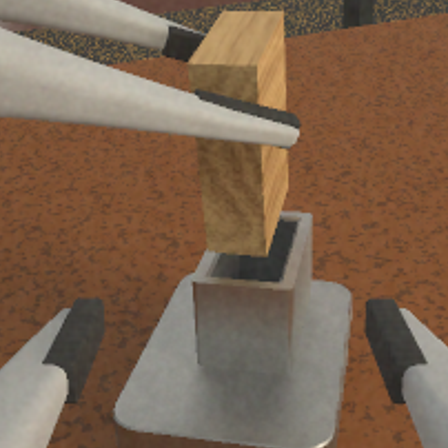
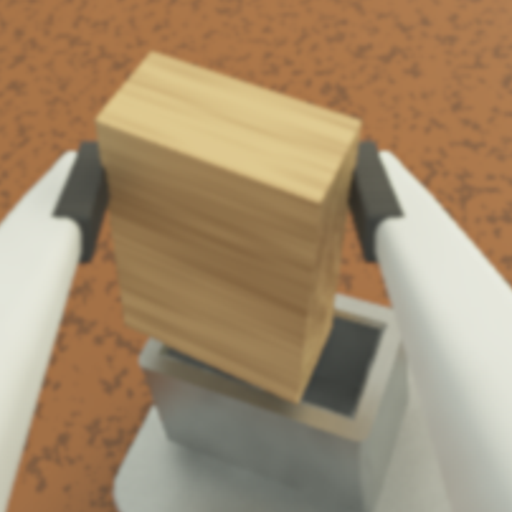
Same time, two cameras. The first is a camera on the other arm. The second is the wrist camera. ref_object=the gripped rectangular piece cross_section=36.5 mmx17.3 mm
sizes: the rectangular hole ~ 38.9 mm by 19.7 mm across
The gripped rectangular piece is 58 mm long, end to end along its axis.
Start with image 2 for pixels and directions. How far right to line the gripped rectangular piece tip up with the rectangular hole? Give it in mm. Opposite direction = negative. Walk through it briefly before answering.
Leading end at (228, 326), rectangular hole at (272, 339)
Gap along the axis ≈ 5.2 mm
Pushed straight in, it lands at (231, 342)
Its miss has a component of 39.9 px left
Scale that way ≈ 5.02 px/mm
Offset = 39.9 / 5.02 = 7.9 mm
=> +7.9

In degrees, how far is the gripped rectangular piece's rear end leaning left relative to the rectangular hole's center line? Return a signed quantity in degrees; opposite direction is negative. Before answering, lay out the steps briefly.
Leading end at (228, 326)
50 mm back along its center line: (228, 156)
If it were straight, that would be at (183, 143)
The difference has a component of 40.7 px right
At about 6.27 px/mm, that's 40.7 / 6.27 = 6.5 mm
Its rear end leans asin(6.5 / 50) = 7° that way, so its leading end points left
=> -7

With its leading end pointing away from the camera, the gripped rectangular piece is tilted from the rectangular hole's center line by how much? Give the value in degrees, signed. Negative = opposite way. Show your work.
Leading end at (228, 326)
50 mm back along its center line: (228, 156)
If it were straight, that would be at (183, 143)
The difference has a component of 19.4 px closer to the camera
At about 4.32 px/mm, that's 19.4 / 4.32 = 4.5 mm
Its rear end leans asin(4.5 / 50) = 5° that way, so its leading end points farther from the camera
=> +5

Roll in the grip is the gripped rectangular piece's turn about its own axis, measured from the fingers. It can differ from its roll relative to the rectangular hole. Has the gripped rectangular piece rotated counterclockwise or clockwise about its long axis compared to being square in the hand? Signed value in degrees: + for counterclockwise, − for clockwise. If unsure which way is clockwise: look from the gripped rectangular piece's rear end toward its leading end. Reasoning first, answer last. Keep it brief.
Across its leading end, its midline runs from (147, 291) to (315, 364)
Square in the fingers, that would run from (135, 326) to (321, 326)
So it's rolled about 26° clockwise
=> -26

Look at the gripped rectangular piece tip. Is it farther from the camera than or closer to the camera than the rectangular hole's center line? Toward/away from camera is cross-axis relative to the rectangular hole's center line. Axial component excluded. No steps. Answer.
Farther

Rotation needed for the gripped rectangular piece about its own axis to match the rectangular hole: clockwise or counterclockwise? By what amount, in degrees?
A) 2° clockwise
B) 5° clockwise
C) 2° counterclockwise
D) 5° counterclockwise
C

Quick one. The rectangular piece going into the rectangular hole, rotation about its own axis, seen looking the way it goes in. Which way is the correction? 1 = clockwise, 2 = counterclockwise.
2
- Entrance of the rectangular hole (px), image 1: (256, 244)
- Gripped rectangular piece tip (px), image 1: (250, 217)
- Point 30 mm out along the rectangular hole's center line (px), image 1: (254, 151)
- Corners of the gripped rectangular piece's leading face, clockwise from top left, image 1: (236, 183), (288, 187), (266, 257), (207, 251)
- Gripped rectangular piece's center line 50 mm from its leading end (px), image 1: (240, 65)
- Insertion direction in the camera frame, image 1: [0.03, 0.89, 0.45]
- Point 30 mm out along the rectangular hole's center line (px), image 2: (253, 241)
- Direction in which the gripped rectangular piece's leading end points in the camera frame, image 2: [0.00, 0.75, 0.66]
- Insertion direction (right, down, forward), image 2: [0.14, 0.78, 0.60]
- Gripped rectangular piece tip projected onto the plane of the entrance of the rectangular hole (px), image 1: (250, 232)

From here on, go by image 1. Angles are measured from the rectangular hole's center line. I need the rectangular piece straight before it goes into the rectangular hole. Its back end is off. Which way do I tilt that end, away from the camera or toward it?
Away from the camera.
